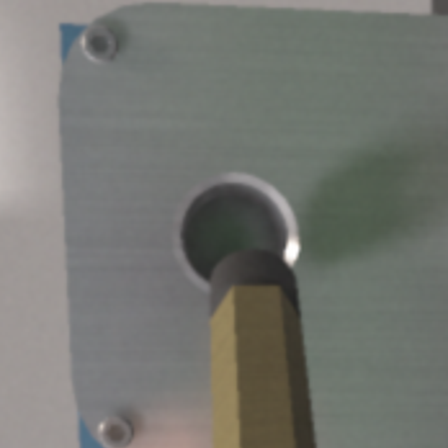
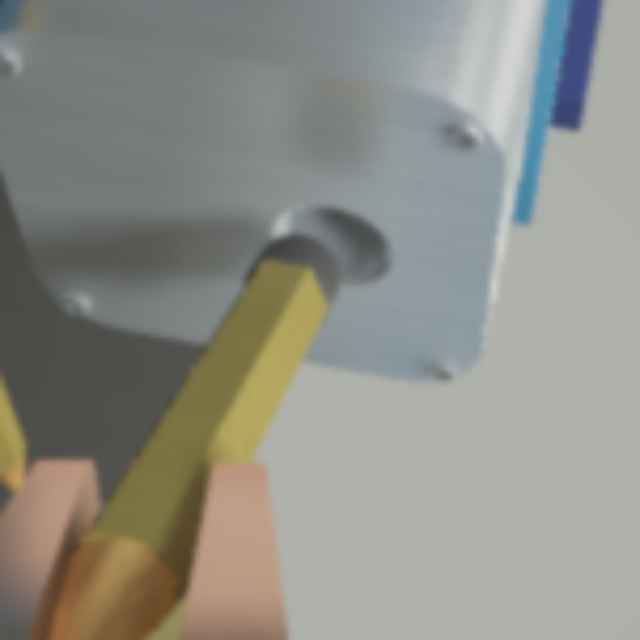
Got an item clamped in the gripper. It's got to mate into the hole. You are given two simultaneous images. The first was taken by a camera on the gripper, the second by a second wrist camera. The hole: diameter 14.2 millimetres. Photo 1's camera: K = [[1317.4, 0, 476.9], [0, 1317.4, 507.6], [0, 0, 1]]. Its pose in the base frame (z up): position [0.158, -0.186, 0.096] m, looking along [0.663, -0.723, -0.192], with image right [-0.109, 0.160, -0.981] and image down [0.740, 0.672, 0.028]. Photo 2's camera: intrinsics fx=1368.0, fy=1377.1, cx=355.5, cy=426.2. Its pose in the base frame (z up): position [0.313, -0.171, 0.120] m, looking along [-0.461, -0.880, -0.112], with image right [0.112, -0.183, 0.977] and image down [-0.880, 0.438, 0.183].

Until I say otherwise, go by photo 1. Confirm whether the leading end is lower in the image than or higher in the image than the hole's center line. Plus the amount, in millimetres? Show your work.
Leading end at (253, 283), hole at (235, 237)
Gap along the axis ≈ 9.0 mm
Pushed straight in, it lands at (251, 282)
Its miss has a component of 45.7 px toward the bottom of the picture
Scale that way ≈ 7.69 px/mm
Offset = 45.7 / 7.69 = 5.9 mm
Answer: 5.9 mm lower
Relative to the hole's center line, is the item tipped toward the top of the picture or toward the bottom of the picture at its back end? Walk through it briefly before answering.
Leading end at (253, 283)
30 mm back along its center line: (263, 421)
If it were straight, that would be at (262, 286)
The difference has a component of 137.9 px toward the bottom of the picture
At about 9.41 px/mm, that's 137.9 / 9.41 = 14.7 mm
Its back end leans asin(14.7 / 30) = 29° that way, so its leading end points toward the top of the picture
Answer: Down
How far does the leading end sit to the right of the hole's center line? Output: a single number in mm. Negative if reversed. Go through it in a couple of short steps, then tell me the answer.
Leading end at (253, 283), hole at (235, 237)
Gap along the axis ≈ 9.0 mm
Pushed straight in, it lands at (251, 282)
Its miss has a component of 14.9 px to the right
Scale that way ≈ 7.66 px/mm
Offset = 14.9 / 7.66 = 1.9 mm
Answer: 1.9
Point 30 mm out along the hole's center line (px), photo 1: (239, 230)
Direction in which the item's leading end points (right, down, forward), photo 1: [-0.16, -0.63, 0.76]
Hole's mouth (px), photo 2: (332, 247)
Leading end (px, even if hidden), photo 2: (300, 271)
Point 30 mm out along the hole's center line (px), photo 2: (277, 439)
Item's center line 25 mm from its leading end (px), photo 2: (250, 359)
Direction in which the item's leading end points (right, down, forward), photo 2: [0.19, -0.48, 0.86]
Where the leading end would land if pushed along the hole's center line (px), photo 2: (316, 216)
